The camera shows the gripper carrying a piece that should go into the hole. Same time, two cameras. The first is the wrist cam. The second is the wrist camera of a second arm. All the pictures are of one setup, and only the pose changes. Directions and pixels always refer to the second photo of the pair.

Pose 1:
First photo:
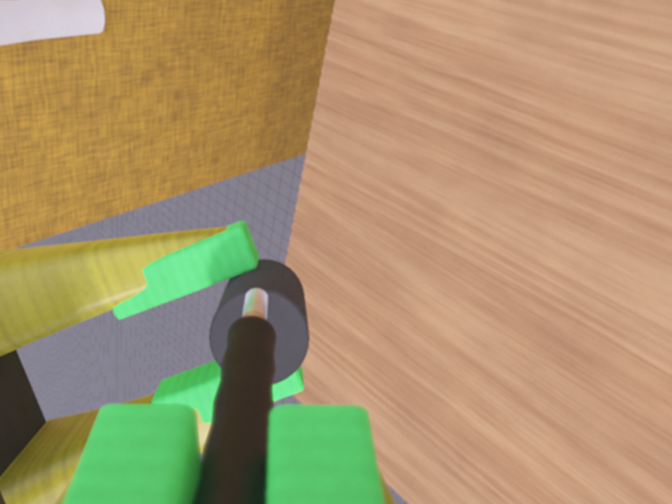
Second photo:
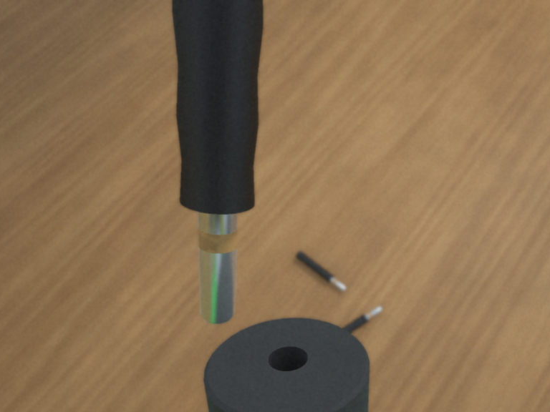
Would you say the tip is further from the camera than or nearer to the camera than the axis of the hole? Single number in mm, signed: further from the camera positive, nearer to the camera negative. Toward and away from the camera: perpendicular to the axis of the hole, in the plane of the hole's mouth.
+5
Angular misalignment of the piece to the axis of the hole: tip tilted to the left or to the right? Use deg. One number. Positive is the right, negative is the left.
-7
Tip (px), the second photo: (217, 315)
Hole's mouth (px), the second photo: (288, 358)
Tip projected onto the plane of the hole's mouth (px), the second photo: (221, 343)

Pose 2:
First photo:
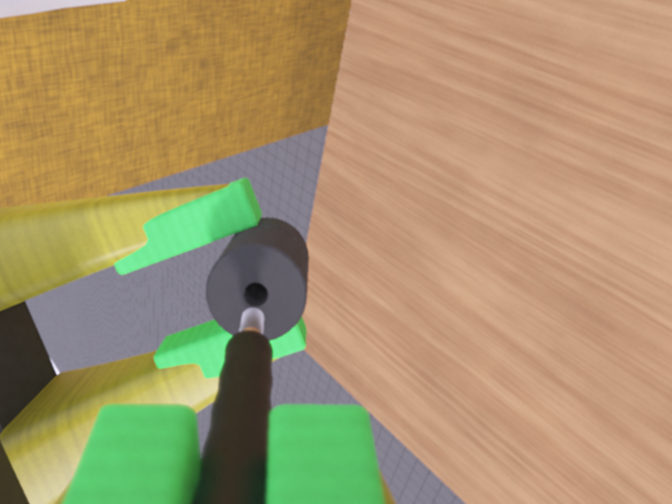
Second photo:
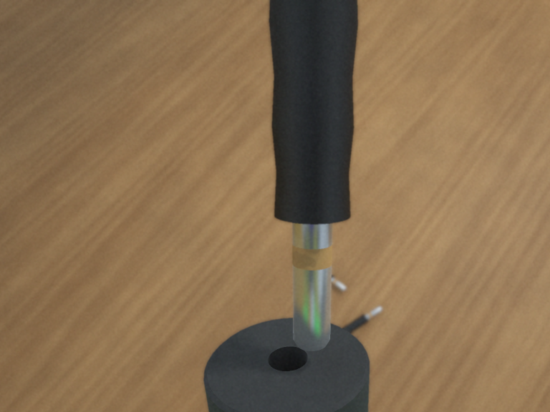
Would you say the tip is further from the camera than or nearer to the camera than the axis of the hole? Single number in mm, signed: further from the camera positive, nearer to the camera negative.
-1
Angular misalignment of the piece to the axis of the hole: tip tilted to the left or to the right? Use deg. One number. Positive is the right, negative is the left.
-2
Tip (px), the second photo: (311, 342)
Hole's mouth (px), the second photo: (288, 358)
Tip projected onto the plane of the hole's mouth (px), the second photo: (312, 365)

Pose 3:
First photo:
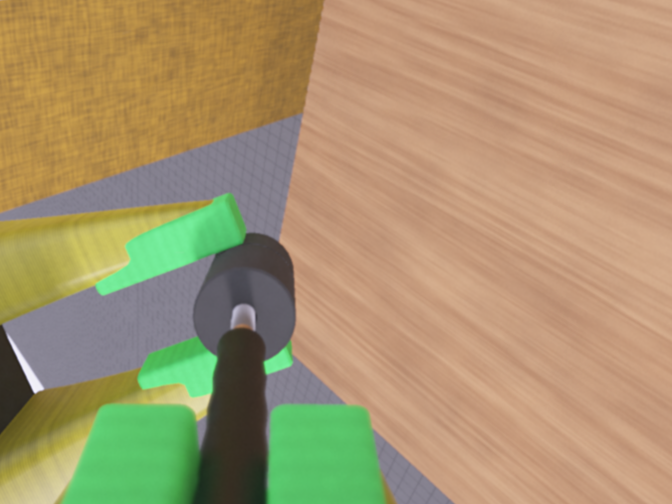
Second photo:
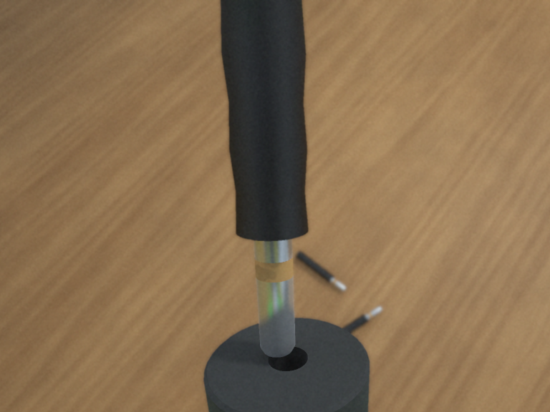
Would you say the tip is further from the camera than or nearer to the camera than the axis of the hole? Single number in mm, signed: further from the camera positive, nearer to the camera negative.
+1
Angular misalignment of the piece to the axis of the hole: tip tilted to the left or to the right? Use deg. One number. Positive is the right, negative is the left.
-1
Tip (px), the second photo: (278, 349)
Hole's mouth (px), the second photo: (288, 358)
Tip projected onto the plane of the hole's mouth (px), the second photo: (278, 355)

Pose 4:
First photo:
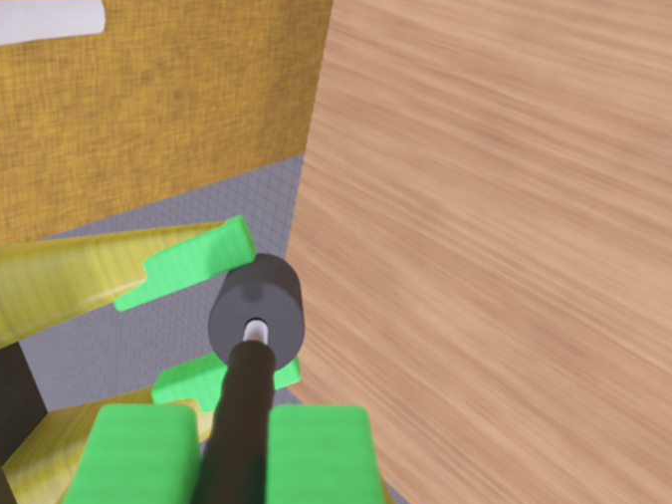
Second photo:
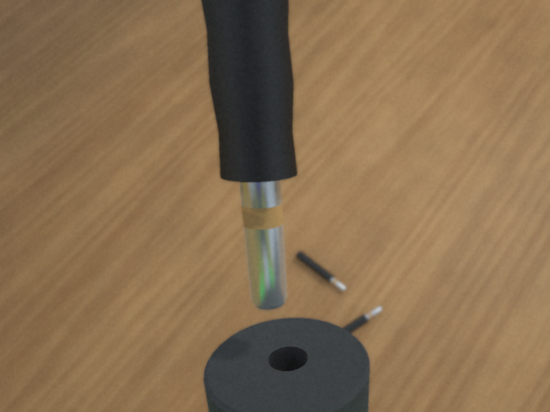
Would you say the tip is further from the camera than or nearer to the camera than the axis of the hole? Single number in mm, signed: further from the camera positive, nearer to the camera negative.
+1
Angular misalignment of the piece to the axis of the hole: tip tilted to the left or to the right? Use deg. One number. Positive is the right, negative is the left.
0
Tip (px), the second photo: (269, 302)
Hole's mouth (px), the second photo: (288, 358)
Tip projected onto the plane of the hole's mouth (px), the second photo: (273, 351)

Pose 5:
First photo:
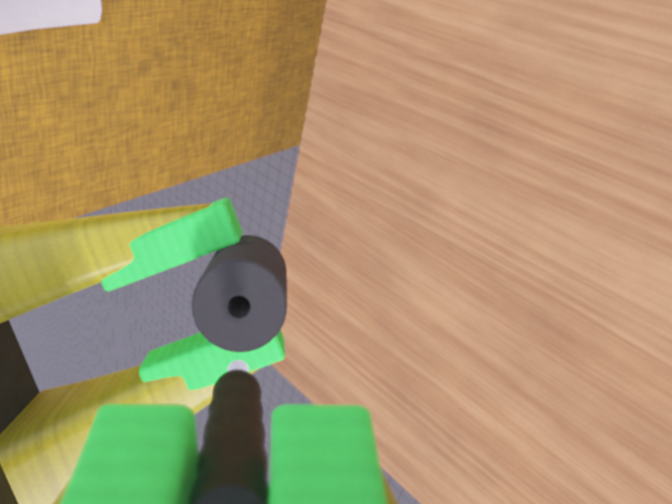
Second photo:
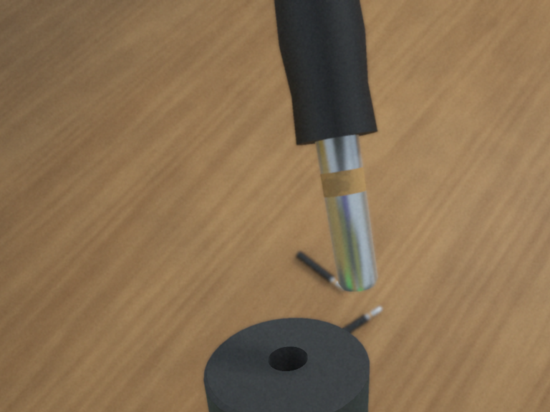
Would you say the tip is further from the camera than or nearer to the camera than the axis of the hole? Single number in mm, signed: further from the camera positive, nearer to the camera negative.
-2
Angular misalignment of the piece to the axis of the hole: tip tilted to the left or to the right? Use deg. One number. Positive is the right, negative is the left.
+8
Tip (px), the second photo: (358, 285)
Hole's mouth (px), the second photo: (288, 358)
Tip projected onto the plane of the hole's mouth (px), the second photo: (356, 370)

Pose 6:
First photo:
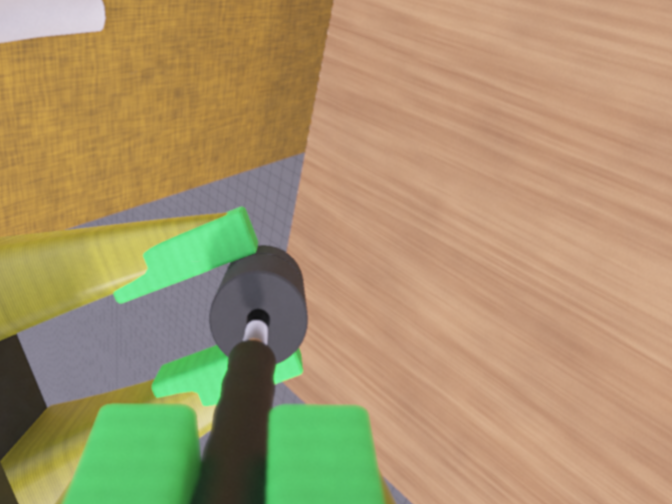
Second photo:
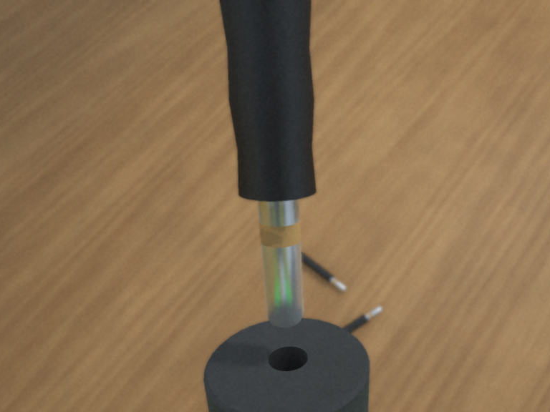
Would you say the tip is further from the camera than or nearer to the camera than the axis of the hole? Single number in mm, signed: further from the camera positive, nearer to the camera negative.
0
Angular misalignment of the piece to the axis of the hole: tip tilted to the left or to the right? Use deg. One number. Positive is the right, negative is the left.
0
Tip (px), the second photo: (285, 319)
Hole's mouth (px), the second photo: (288, 358)
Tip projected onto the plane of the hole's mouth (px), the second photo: (288, 358)
